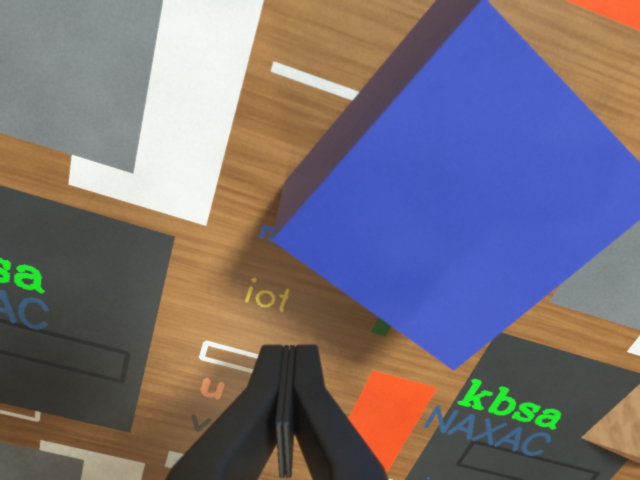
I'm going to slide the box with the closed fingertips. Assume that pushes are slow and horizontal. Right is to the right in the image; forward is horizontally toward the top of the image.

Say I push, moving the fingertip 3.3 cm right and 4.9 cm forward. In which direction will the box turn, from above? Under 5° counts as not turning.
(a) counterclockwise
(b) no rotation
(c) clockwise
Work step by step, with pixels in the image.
The push goes from [290, 370] to [416, 217].
In the image, it goes mostly up.
The center of mass is at [445, 187]. Projected to the push's height, it's at [458, 207].
The push's line passes left of the center of mass.
Pushing up, left of the center of mass, turns it clockwise.
Answer: c

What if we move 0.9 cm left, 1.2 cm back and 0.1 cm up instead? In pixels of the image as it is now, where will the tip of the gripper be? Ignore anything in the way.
[262, 402]

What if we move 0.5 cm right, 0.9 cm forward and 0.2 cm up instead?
[308, 350]
